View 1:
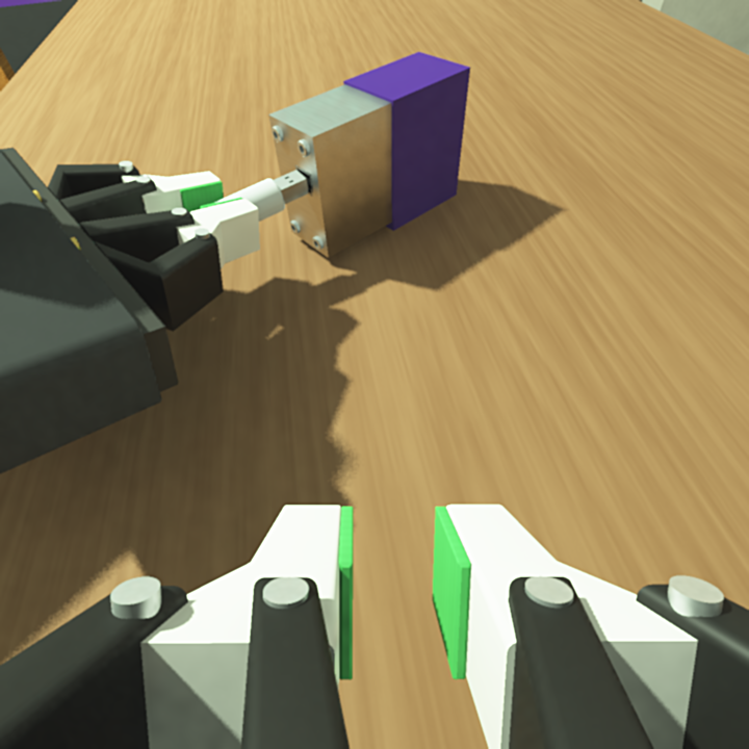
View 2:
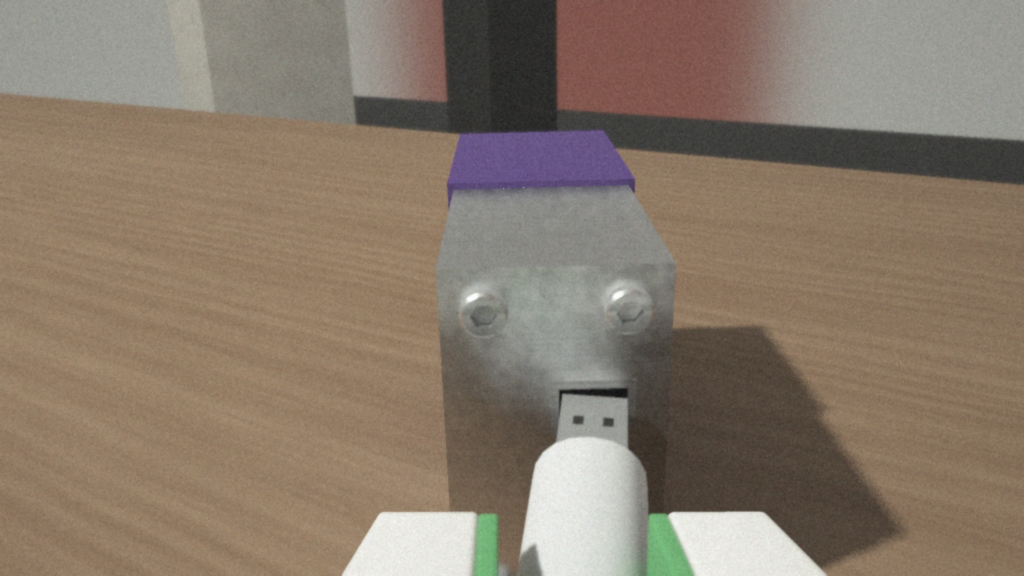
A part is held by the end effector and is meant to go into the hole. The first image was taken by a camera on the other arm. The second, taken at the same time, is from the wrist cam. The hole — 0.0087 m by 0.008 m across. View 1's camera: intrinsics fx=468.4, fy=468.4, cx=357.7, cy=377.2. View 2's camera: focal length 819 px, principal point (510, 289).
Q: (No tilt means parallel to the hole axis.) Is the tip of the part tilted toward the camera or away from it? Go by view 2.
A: toward

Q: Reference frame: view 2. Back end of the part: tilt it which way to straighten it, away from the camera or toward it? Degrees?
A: Toward the camera, 2.4°

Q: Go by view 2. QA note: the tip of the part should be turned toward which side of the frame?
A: Left

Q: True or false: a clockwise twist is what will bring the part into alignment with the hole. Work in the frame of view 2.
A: False

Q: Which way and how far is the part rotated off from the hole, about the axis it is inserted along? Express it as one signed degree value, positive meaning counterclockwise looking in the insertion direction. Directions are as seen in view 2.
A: -1.7°

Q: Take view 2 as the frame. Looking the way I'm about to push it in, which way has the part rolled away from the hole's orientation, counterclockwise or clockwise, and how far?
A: Clockwise, 1.7°.
